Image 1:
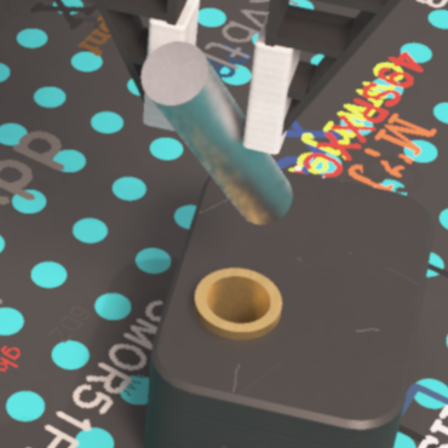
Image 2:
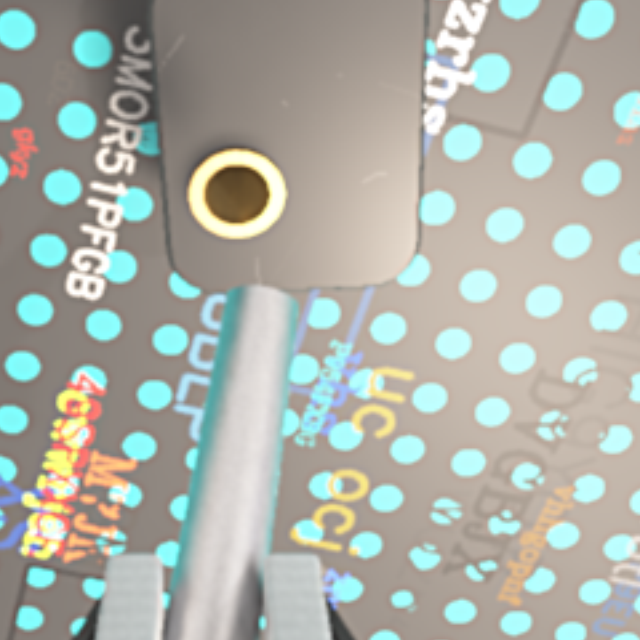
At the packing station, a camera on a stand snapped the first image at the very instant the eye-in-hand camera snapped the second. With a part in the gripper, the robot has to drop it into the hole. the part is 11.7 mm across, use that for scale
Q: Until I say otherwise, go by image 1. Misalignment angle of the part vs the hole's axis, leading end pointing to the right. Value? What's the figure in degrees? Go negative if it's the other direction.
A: 15
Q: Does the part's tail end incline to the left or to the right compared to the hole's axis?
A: Left
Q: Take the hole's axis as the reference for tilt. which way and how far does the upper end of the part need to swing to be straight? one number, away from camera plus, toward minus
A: +30°
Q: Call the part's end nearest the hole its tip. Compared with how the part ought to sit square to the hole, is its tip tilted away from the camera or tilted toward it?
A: Away from the camera
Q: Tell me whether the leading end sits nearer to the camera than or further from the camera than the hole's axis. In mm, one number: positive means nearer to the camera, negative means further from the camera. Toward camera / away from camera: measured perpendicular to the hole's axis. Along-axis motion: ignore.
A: 2.9
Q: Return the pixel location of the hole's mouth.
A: (238, 299)
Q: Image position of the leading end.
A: (263, 197)
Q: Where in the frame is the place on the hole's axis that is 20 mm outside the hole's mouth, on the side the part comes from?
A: (246, 234)
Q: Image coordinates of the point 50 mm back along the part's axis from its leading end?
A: (199, 108)
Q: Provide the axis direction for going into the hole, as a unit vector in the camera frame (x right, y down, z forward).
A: [0.01, 0.73, 0.68]
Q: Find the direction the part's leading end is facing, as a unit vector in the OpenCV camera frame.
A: [0.36, 0.33, 0.87]
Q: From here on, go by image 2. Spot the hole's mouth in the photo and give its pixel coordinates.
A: (237, 194)
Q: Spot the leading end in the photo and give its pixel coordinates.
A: (262, 303)
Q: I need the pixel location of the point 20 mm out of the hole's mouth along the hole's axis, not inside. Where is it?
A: (240, 244)
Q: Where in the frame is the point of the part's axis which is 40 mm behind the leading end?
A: (214, 606)
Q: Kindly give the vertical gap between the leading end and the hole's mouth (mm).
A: 34.1 mm
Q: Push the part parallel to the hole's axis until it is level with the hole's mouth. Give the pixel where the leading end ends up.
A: (251, 205)
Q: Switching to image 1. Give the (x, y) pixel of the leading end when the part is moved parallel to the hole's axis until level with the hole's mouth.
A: (248, 310)
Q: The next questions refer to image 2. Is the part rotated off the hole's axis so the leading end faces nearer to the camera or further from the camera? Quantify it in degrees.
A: Nearer, 30°
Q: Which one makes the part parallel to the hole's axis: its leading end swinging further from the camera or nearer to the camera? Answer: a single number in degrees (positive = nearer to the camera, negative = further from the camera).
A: -30
